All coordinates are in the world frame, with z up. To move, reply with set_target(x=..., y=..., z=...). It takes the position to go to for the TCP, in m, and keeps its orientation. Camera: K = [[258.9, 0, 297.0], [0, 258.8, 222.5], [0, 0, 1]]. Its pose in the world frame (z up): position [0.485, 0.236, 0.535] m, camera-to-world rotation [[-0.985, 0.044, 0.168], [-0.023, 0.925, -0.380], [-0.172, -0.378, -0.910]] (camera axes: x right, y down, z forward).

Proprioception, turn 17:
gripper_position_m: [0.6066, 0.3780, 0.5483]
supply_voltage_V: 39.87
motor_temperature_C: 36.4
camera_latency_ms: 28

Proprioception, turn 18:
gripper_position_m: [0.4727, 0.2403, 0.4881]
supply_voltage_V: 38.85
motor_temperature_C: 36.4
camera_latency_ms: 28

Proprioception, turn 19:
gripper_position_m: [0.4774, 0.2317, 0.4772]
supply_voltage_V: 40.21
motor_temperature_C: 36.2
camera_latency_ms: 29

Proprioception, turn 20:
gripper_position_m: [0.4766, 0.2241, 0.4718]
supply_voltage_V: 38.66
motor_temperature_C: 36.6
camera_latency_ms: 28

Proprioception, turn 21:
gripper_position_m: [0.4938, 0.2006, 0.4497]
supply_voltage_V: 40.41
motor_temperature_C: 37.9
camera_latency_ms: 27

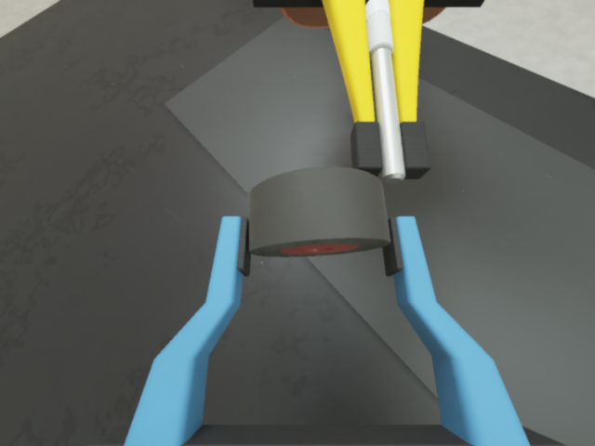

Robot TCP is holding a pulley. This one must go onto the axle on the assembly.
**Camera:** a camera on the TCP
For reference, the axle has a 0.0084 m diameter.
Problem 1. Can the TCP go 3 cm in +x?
set_target(x=0.5238, y=0.2006, z=0.4497)
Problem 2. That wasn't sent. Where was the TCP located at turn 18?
[0.4727, 0.2403, 0.4881]
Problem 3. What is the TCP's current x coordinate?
0.4938
